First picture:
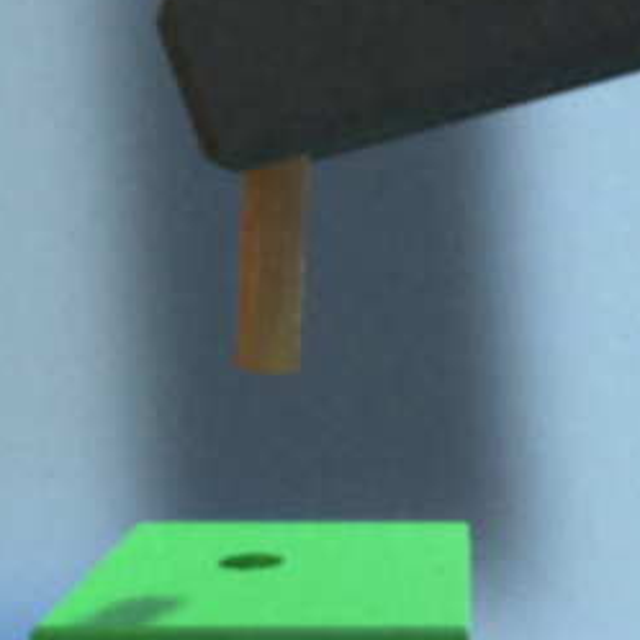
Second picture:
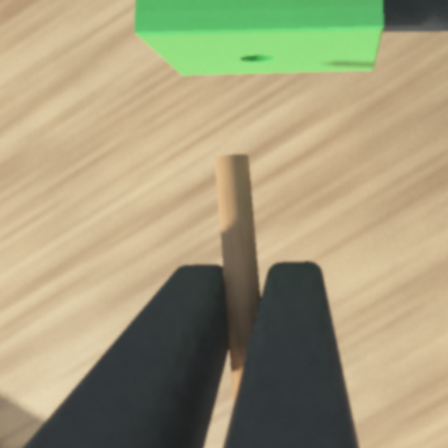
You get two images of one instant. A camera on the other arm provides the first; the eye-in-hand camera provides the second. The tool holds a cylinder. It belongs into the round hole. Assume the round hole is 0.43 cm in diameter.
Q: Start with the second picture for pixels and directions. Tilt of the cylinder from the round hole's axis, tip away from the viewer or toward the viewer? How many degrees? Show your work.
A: Tip at (231, 157)
20 mm back along its center line: (245, 327)
If it were straight, that would be at (232, 327)
The difference has a component of 1.9 px toward the viewer
At about 1.14 px/mm, that's 1.9 / 1.14 = 1.7 mm
Its back end leans asin(1.7 / 20) = 5° that way, so its tip points away from the viewer
Answer: 5 deg away
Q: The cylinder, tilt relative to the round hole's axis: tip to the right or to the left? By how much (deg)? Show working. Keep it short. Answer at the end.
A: Tip at (231, 157)
20 mm back along its center line: (245, 327)
If it were straight, that would be at (232, 327)
The difference has a component of 13.3 px to the right
At about 8.65 px/mm, that's 13.3 / 8.65 = 1.5 mm
Its back end leans asin(1.5 / 20) = 4° that way, so its tip points to the left
Answer: 4 deg left
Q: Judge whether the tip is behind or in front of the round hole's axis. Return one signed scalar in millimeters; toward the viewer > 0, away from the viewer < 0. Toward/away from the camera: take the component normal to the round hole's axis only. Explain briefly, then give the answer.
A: The second picture: tip at (231, 157), round hole at (257, 59)
The first picture: tip at (266, 367), round hole at (249, 561)
Let g be the gap along the axis, d the offset away from the second picture's camera, and s the offset to the right in the second picture
s ≈ -3.3 mm
In the second picture it looks 12.0 mm out along the axis: 0.98 g + 0.2 d = 12.0
In the first picture it looks 1.3 mm across the axis (right is positive): -0.96 d - 0.27 s = 1.3
Solving: g = 12.3 mm, d = -0.4 mm
Answer: +0.4
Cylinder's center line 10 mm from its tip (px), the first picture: (273, 217)
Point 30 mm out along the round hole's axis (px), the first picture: (241, 94)
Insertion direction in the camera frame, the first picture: [0.00, 0.99, 0.12]
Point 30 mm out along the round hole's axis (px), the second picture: (260, 304)
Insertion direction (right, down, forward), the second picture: [-0.03, -0.98, 0.17]
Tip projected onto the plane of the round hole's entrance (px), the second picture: (231, 58)
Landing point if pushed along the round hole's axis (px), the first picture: (269, 549)
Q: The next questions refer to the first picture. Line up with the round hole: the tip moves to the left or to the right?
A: Left
